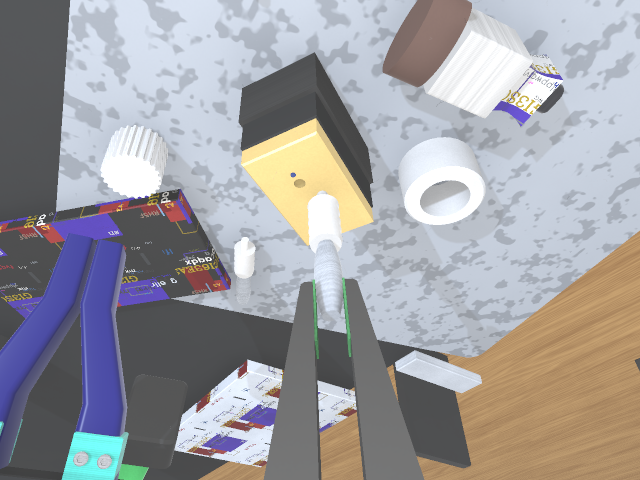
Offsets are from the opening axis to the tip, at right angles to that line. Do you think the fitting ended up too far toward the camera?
No
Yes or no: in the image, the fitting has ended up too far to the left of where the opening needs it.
No
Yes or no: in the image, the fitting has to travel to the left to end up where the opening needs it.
Yes
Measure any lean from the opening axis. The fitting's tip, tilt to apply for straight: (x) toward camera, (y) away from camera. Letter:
x
